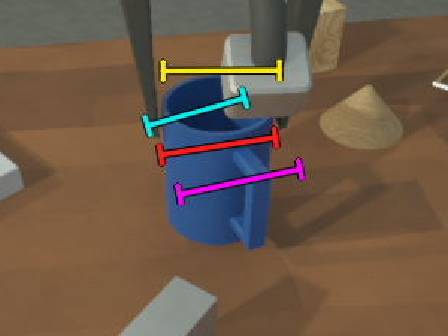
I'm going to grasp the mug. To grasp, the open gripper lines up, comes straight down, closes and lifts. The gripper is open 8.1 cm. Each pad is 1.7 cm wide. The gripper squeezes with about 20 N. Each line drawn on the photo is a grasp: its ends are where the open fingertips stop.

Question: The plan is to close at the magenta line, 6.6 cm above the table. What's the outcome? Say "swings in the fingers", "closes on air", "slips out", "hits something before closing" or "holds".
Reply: holds
